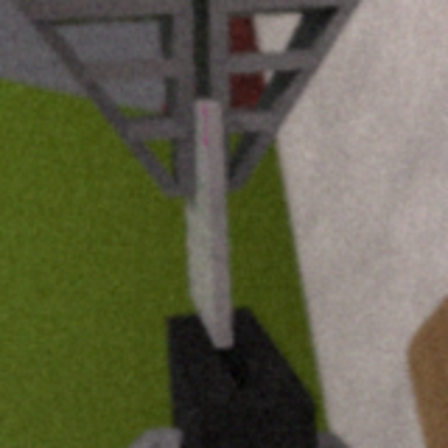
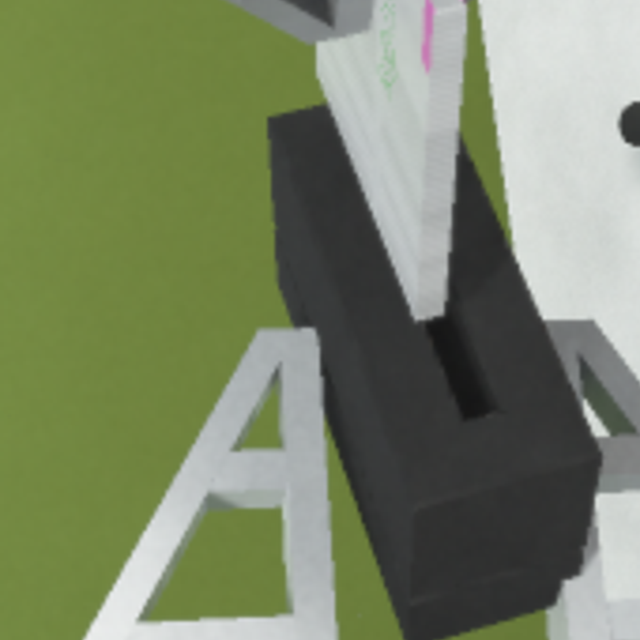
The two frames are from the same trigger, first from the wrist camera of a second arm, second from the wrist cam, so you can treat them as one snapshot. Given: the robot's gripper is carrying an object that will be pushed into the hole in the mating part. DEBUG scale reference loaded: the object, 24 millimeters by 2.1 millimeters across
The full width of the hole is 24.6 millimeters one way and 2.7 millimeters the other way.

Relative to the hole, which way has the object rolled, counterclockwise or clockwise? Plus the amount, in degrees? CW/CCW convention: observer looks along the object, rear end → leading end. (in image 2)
0°

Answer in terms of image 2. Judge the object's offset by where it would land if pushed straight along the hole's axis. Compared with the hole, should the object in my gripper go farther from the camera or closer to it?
It should go closer to the camera.

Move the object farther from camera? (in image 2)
No

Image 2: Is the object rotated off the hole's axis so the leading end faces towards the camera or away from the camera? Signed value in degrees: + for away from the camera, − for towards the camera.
0

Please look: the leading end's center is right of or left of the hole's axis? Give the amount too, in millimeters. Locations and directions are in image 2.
Left, 3.7 mm

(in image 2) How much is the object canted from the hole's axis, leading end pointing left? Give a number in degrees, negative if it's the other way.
1
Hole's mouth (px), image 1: (229, 350)
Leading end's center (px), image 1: (209, 318)
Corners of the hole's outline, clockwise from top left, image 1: (205, 322), (222, 320), (259, 384), (237, 387)
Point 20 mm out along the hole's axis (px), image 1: (221, 205)
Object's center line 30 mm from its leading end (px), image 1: (199, 111)
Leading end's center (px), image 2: (377, 188)
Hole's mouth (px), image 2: (425, 273)
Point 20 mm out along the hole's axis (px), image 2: (433, 96)
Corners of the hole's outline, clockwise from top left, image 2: (356, 150), (390, 142), (500, 408), (464, 418)
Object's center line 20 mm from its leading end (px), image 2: (382, 2)
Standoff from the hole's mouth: 2.5 mm
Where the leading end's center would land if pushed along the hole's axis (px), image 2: (376, 208)
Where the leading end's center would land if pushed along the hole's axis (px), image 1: (210, 335)
